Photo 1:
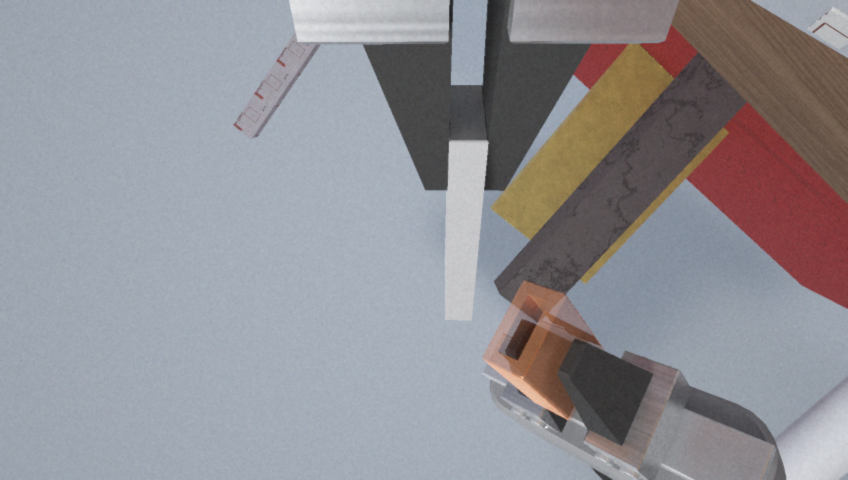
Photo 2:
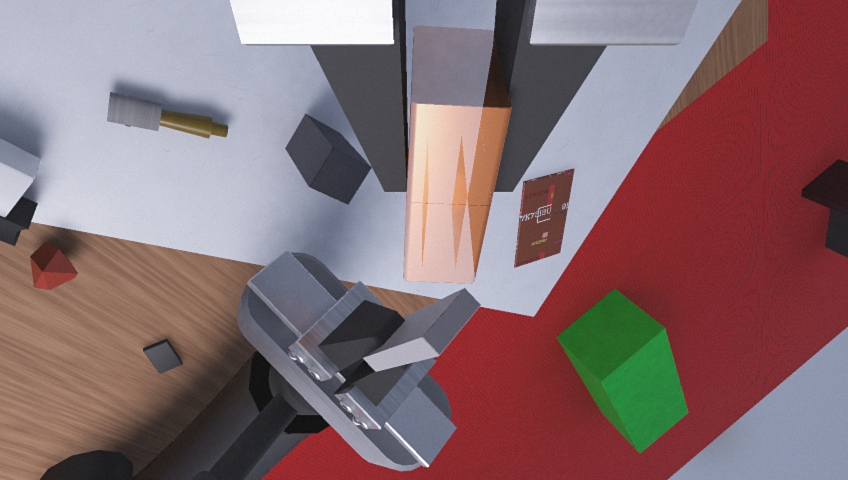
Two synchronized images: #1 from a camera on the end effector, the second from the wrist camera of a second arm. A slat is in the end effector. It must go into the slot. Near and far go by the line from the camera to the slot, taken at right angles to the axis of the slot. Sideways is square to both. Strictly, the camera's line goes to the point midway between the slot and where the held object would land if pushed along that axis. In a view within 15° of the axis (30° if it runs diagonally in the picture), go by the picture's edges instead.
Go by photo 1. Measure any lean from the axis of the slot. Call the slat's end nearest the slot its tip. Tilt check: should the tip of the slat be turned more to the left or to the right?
right

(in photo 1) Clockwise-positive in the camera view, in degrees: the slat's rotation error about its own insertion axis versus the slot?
-36°

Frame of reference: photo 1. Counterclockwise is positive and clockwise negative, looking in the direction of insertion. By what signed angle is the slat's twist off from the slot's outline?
+36°

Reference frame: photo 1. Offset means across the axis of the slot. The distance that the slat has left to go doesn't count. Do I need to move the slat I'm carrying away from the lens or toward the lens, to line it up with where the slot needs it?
I need to move it toward the lens.

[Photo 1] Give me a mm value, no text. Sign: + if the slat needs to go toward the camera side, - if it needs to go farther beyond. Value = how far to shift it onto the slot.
3.8

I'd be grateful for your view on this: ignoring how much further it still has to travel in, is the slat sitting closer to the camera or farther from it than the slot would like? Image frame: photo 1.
farther

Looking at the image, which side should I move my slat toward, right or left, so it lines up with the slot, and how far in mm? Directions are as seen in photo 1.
Right, 5.3 mm
